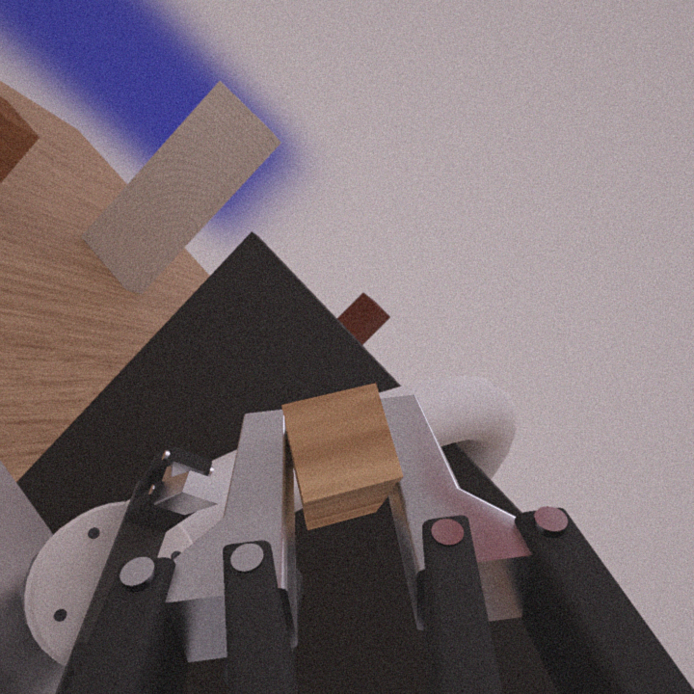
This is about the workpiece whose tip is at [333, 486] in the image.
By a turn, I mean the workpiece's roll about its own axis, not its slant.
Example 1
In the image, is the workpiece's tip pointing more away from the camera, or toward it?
Away
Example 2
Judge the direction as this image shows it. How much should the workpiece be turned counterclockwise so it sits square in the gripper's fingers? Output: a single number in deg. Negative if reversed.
-8
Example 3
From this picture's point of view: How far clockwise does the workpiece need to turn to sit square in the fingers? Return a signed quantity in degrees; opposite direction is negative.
8
